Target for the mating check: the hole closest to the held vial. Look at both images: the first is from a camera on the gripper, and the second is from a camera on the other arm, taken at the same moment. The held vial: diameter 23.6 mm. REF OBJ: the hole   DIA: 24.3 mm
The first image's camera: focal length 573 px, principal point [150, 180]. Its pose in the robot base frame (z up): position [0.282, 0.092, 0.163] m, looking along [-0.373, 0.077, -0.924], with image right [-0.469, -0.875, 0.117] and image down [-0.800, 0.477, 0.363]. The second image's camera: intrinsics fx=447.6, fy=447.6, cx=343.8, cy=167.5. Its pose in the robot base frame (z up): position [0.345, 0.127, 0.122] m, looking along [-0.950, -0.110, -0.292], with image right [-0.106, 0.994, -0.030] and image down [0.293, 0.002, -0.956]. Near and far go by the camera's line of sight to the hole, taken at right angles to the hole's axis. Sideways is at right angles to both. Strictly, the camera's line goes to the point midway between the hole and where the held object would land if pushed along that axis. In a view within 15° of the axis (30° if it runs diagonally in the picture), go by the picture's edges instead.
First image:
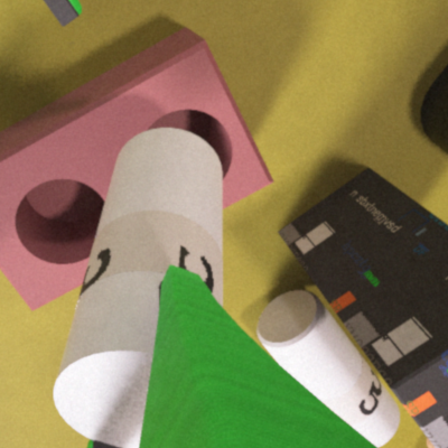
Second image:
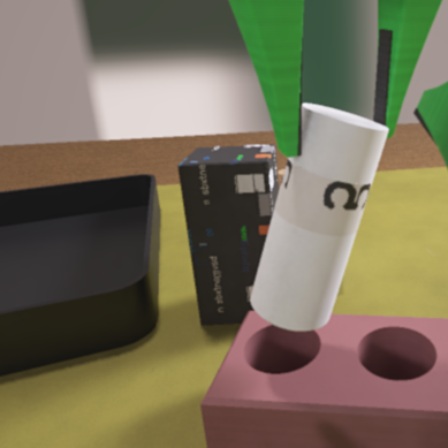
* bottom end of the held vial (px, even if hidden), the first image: [168, 171]
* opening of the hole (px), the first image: [185, 156]
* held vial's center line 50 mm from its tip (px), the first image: [143, 358]
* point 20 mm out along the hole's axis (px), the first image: [201, 185]
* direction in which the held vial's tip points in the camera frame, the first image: [0.10, -0.57, 0.81]
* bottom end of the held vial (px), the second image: [290, 308]
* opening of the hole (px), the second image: [282, 346]
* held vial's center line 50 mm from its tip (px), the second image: [337, 145]
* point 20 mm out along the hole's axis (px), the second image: [277, 290]
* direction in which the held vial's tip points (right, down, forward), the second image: [-0.28, 0.94, 0.21]
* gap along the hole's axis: 1.78 cm
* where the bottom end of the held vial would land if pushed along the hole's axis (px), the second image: [293, 359]
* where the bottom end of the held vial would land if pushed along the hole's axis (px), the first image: [158, 147]

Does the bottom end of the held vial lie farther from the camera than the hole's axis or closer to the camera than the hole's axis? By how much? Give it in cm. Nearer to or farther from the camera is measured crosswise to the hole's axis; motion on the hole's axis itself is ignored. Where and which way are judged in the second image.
closer, 0.68 cm

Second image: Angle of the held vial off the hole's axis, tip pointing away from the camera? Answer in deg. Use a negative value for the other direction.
-1

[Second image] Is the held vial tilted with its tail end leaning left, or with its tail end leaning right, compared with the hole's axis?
right

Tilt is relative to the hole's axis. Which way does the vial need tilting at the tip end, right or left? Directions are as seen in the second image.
Right

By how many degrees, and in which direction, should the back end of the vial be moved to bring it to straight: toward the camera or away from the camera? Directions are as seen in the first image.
8°, toward the camera
